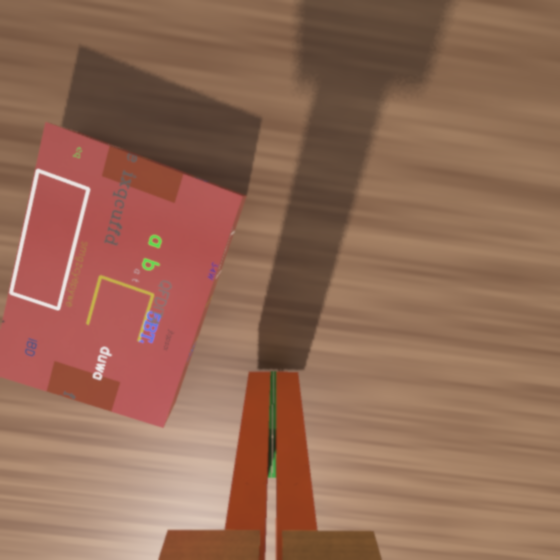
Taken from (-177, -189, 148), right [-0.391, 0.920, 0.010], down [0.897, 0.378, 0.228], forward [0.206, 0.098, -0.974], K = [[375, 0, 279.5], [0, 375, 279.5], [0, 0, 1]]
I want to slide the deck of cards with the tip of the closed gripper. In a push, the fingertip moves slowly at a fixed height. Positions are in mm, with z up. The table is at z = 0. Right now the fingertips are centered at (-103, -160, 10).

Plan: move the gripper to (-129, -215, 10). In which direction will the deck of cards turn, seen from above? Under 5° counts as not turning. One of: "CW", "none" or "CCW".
CCW

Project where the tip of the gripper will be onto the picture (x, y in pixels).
(165, 284)

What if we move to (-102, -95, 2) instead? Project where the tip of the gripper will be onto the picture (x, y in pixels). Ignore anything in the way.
(405, 436)

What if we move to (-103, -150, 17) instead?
(295, 411)
